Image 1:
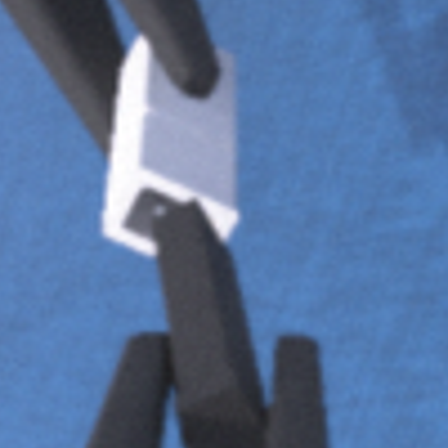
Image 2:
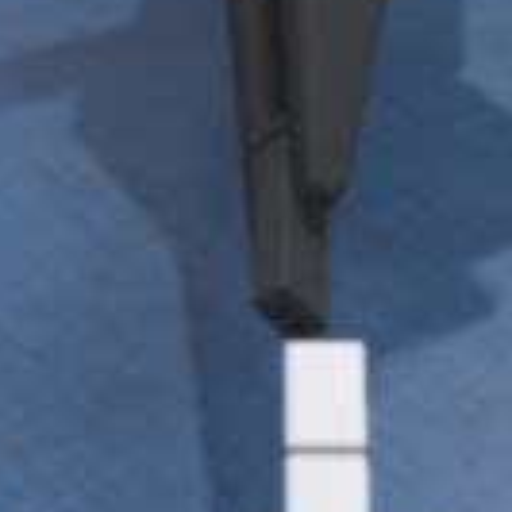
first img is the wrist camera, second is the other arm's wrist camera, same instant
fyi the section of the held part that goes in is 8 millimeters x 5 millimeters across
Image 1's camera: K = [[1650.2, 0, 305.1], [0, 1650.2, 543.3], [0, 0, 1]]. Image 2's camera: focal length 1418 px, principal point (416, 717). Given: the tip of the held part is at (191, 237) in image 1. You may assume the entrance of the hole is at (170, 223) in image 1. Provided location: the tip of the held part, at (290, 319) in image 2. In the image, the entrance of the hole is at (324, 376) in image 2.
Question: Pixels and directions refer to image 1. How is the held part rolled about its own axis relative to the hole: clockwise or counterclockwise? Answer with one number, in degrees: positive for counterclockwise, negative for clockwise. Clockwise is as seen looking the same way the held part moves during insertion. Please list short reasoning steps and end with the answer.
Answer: Across its tip, its midline runs from (167, 249) to (215, 226)
Matched to the hole, that would run from (180, 259) to (203, 216)
So it's rolled about 37° clockwise
So: -37

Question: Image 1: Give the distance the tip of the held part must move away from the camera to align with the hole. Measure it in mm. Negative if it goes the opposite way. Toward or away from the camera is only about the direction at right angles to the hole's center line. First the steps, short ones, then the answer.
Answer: Image 1: tip at (191, 237), hole at (170, 223)
Image 2: tip at (290, 319), hole at (324, 376)
Let g be the gap along the axis, d the offset away from image 1's camera, and s the offset to the right in image 1
s ≈ 2.1 mm
In image 1 it looks 1.2 mm out along the axis: 0.47 g + 0.88 d - 0.01 s = 1.2
In image 2 it looks 6.1 mm out along the axis: 0.78 g - 0.24 d - 0.57 s = 6.1
Solving: g = 8.4 mm, d = -3.1 mm
So: 3.1

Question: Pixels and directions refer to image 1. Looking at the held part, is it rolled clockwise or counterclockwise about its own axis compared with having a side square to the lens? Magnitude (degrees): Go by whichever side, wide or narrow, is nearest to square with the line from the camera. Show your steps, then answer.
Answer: Across its tip, its midline runs from (167, 249) to (215, 226)
Square to the camera, that would run from (165, 243) to (218, 232)
So it's rolled about 18° counterclockwise
So: counterclockwise, 18 degrees

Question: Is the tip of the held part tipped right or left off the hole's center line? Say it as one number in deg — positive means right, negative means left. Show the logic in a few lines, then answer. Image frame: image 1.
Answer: Tip at (191, 237)
20 mm back along its center line: (218, 369)
If it were straight, that would be at (187, 354)
The difference has a component of 31.0 px right
At about 12.01 px/mm, that's 31.0 / 12.01 = 2.6 mm
Its tail end leans asin(2.6 / 20) = 7° that way, so its tip points left
So: -7

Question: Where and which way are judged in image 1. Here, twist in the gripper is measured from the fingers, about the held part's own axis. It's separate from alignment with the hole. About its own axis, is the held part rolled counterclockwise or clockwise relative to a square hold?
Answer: counterclockwise

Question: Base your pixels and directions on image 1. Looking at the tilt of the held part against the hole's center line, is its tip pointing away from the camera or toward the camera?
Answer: toward
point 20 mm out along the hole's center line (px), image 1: (164, 332)
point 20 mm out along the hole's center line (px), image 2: (322, 232)
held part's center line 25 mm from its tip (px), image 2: (293, 175)
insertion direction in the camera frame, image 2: [0.04, 0.91, -0.42]
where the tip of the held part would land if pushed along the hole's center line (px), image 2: (290, 380)
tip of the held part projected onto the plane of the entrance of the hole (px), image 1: (193, 196)

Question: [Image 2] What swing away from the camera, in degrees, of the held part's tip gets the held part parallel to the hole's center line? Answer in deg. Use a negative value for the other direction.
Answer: 8

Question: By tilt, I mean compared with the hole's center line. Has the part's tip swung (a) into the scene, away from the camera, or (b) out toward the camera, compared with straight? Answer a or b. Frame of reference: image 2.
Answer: b
